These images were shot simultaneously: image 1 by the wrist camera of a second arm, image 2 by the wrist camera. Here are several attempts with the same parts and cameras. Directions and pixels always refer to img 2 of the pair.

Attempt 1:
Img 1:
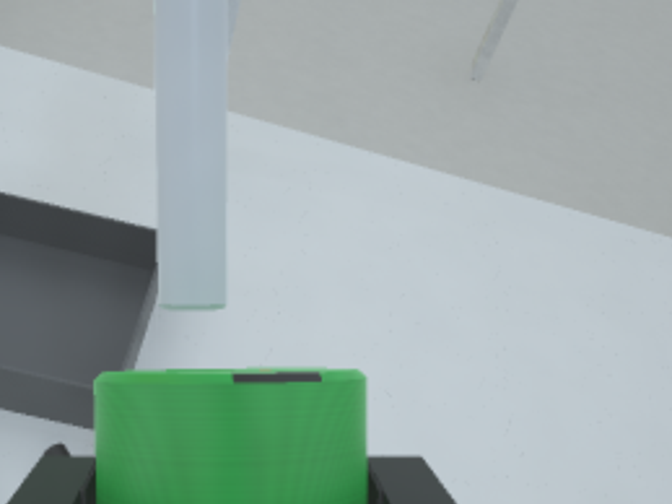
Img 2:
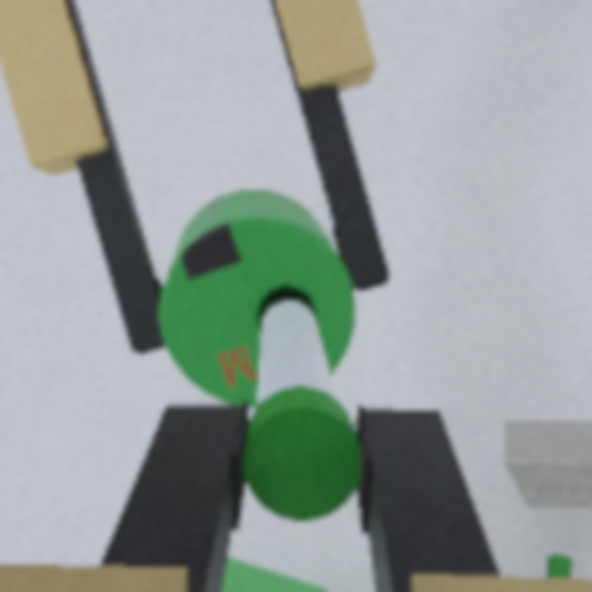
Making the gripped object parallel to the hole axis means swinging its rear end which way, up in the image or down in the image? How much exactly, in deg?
down, 5.2 deg

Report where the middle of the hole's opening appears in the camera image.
(286,315)

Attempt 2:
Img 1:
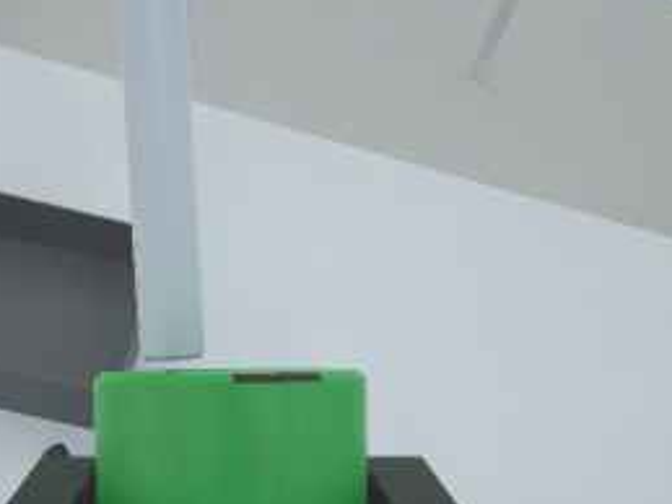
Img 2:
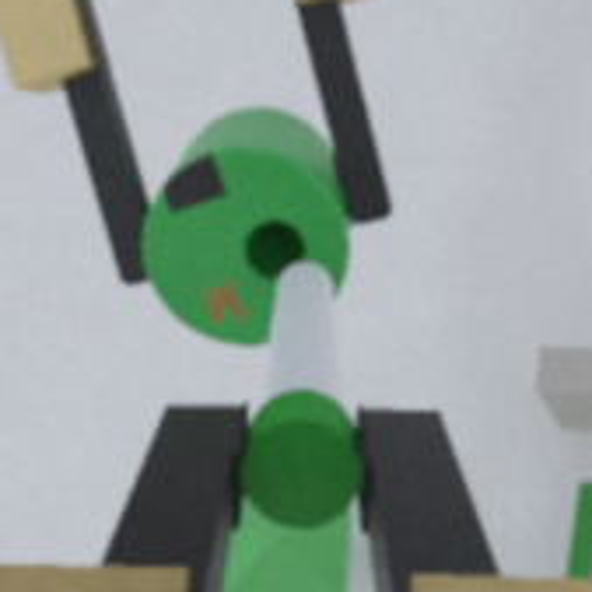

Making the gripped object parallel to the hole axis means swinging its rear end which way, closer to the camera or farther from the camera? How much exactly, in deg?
farther, 6.0 deg

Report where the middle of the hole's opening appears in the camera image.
(275,251)
